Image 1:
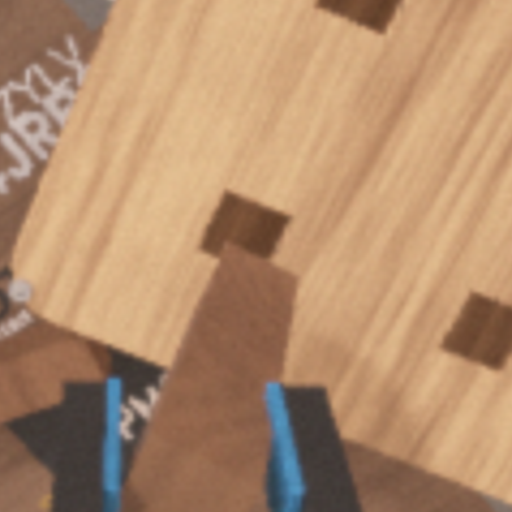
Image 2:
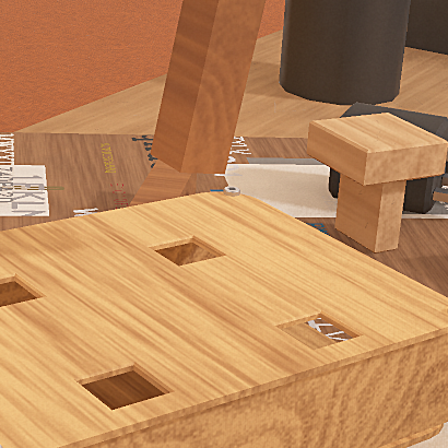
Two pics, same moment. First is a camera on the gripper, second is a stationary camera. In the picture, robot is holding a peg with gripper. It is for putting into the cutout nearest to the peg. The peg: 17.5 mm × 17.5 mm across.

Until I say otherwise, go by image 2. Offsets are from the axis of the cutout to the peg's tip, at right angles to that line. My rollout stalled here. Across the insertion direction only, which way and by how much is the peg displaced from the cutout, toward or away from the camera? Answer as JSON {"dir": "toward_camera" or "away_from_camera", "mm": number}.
{"dir": "away_from_camera", "mm": 1.6}
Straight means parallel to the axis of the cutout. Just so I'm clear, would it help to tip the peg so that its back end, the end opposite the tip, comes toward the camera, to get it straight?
Yes
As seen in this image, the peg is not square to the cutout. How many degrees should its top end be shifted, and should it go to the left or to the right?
9 degrees, to the left
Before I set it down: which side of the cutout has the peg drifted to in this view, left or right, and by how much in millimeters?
Left, 1.1 millimeters
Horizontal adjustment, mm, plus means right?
1.1 mm
